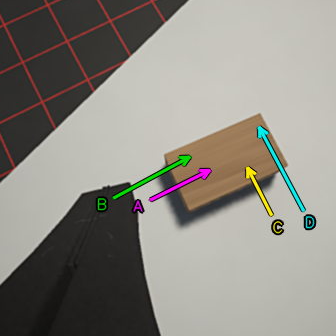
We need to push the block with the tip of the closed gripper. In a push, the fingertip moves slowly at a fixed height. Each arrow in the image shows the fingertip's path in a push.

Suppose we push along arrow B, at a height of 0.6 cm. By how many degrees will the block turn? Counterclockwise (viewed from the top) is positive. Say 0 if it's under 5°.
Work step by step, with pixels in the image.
The push goes from [114, 197] to [189, 157].
In the image, it goes mostly right.
The center of mass is at [223, 164].
The push's line passes above the center of mass.
Pushing right, above the center of mass, turns it clockwise.
Answer: -10
